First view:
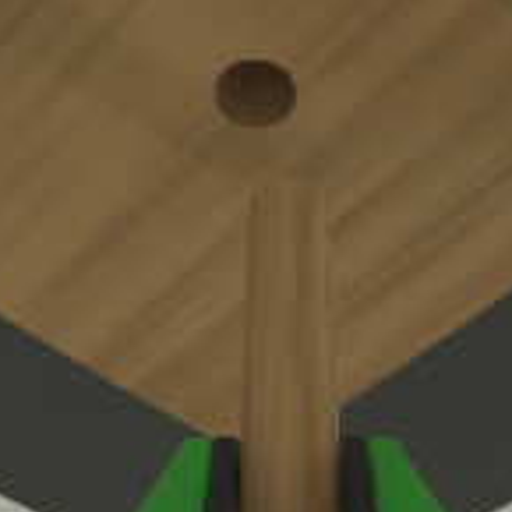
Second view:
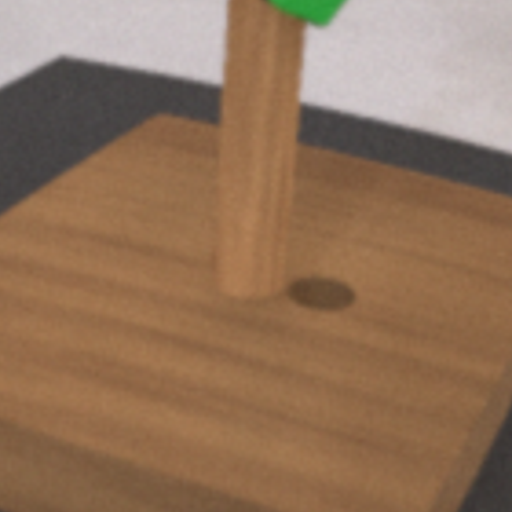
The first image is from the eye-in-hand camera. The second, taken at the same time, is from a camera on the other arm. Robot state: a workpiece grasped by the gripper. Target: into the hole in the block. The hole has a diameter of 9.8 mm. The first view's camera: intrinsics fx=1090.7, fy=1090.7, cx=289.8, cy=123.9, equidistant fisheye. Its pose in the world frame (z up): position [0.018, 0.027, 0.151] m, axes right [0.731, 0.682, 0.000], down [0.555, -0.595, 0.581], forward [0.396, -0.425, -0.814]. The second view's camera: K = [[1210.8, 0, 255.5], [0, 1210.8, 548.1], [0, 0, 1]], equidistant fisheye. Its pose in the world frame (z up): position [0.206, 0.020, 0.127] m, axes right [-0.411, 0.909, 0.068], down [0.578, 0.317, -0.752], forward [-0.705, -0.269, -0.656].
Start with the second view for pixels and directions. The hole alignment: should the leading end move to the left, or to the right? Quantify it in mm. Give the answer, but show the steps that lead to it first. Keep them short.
Leading end at (247, 280), hole at (321, 293)
Gap along the axis ≈ 5.6 mm
Pushed straight in, it lands at (244, 316)
Its miss has a component of 73.9 px to the left
Scale that way ≈ 7.27 px/mm
Offset = 73.9 / 7.27 = 10.2 mm
=> right, 10.2 mm
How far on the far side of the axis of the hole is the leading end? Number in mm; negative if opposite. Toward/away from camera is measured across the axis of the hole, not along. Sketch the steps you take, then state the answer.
The second view: leading end at (247, 280), hole at (321, 293)
The first view: leading end at (290, 207), hole at (255, 94)
Let g be the gap along the axis, d the offset away from the second view's camera, and s the offset to the right in the second view
s ≈ -10.2 mm
In the second view it looks 0.6 mm out along the axis: 0.88 g + 0.48 d + 0.02 s = 0.6
In the first view it looks 4.8 mm across the axis (right is positive): -0.94 d + 0.33 s = 4.8
Solving: g = 5.7 mm, d = -8.7 mm
=> -8.7
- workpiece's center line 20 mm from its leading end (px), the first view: (290, 328)
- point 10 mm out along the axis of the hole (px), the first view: (252, 145)
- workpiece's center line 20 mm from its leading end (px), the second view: (257, 141)
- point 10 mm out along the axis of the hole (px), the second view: (328, 230)
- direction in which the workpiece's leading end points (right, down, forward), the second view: [-0.07, 0.75, 0.66]
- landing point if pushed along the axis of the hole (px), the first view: (290, 179)
